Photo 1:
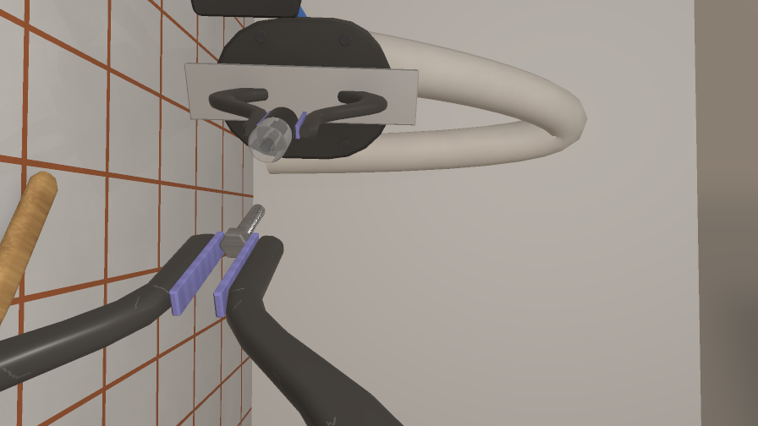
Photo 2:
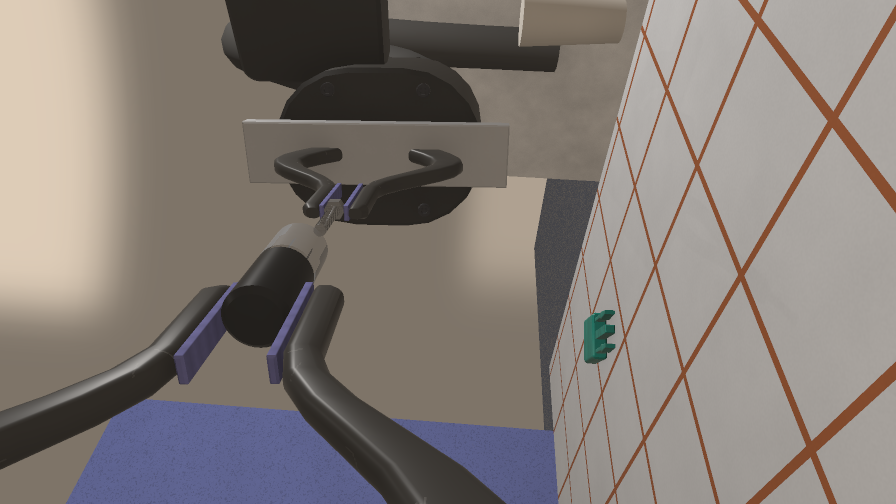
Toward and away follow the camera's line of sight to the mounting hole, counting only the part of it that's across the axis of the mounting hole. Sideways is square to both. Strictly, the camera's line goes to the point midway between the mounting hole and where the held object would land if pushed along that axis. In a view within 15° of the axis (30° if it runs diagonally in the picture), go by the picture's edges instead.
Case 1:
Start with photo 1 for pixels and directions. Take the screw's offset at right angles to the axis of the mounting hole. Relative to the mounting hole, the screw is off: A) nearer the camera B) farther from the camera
B
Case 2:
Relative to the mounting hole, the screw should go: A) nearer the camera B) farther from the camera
A
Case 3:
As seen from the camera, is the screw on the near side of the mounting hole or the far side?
far
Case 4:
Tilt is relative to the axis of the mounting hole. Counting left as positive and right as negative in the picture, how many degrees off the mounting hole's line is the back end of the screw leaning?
3°
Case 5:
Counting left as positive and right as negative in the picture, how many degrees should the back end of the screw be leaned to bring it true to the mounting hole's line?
-3°
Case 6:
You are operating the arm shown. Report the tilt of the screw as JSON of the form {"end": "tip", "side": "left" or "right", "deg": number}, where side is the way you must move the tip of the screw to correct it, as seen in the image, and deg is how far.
{"end": "tip", "side": "left", "deg": 3}
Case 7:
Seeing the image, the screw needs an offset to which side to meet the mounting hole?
The left
